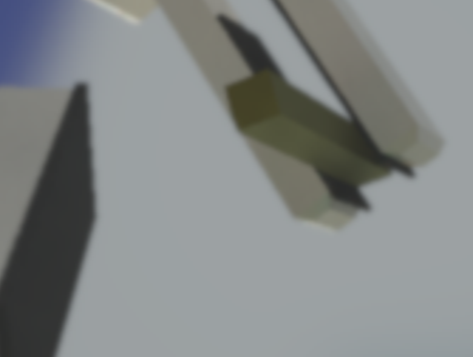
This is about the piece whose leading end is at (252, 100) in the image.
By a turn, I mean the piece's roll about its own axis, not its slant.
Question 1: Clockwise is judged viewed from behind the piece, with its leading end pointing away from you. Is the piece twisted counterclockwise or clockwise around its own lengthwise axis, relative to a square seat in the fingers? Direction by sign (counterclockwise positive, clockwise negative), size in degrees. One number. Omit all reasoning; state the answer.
17
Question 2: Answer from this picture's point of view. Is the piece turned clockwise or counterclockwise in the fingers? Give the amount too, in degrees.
clockwise, 17°
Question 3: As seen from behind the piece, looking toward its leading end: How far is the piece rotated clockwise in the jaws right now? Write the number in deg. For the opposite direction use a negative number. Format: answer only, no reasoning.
-17
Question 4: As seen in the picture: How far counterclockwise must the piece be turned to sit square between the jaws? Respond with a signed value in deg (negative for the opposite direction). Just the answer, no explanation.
17
